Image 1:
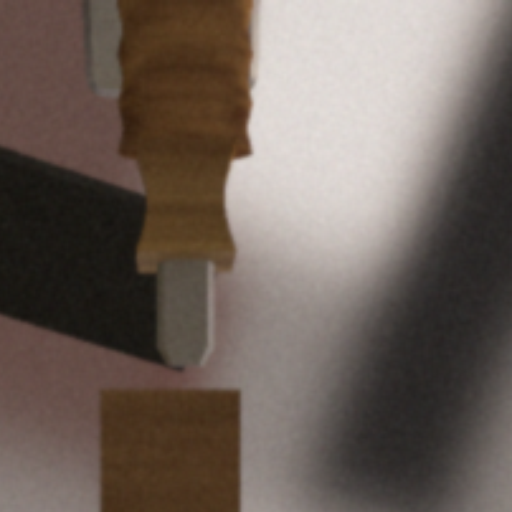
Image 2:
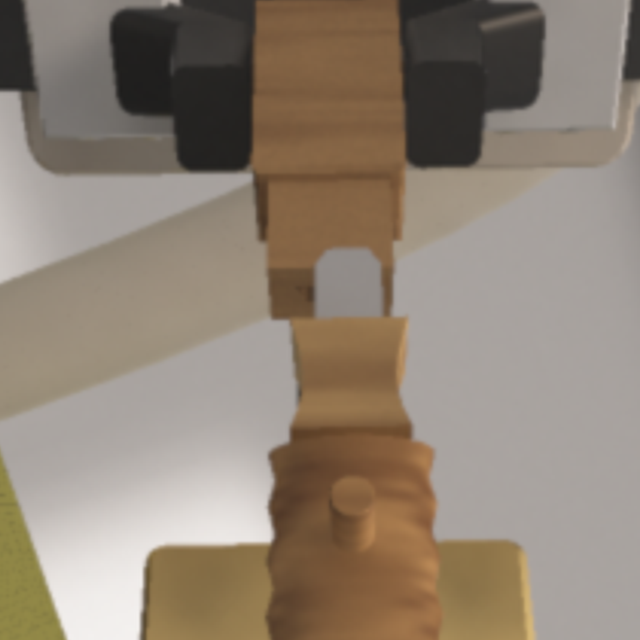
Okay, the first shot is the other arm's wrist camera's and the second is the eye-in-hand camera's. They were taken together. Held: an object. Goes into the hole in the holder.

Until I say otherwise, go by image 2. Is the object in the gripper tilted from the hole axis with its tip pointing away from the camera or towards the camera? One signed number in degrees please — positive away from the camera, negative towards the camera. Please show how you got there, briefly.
If it were straight, the object would be seen about 47° from end-on
It's seen about 49° from end-on
Its back end leans 49 - 47 = 2° away from the camera, so its tip points towards the camera
So: -2

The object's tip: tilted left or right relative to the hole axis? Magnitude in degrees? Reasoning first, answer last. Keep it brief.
Tip at (347, 252)
30 mm back along its center line: (353, 560)
If it were straight, that would be at (354, 553)
The difference has a component of 1.1 px left
At about 13.26 px/mm, that's 1.1 / 13.26 = 0.1 mm
Its back end leans asin(0.1 / 30) = 0° that way
So: 0 degrees

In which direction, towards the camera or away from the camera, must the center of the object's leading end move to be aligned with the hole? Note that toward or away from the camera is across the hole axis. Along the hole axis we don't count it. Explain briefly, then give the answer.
Image 2: tip at (347, 252), hole at (330, 293)
Image 1: tip at (185, 365), hole at (170, 397)
Let g be the gap along the axis, d the offset away from image 2's camera, and s the offset to the right in image 2
s ≈ 1.6 mm
In image 2 it looks -3.5 mm out along the axis: 0.75 g + 0.66 d - 0.01 s = -3.5
In image 1 it looks 3.0 mm out along the axis: 0.98 g + 0.18 d = 3.0
Solving: g = 5.1 mm, d = -11.1 mm
So: Away

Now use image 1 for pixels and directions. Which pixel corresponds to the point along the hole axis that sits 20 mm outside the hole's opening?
(170, 168)

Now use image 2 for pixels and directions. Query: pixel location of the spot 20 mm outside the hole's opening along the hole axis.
(333, 468)

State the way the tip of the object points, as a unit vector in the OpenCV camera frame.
[-0.01, -0.90, 0.43]

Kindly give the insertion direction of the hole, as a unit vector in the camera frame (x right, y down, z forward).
[-0.01, -0.88, 0.47]

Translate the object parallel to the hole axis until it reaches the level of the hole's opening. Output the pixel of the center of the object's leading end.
(346, 208)

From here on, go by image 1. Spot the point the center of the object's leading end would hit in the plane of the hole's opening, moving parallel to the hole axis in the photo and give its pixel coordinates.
(185, 418)

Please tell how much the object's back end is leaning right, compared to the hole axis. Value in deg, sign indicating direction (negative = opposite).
0
